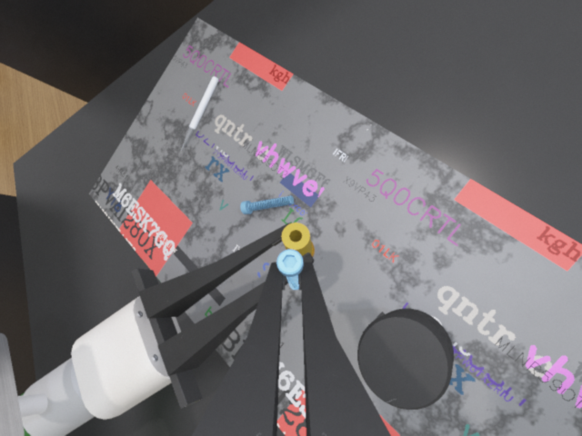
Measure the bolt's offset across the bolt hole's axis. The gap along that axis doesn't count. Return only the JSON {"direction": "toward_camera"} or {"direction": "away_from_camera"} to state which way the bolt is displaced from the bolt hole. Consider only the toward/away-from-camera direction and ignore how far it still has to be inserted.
{"direction": "toward_camera"}
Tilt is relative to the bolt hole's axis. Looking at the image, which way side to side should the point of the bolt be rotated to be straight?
Right
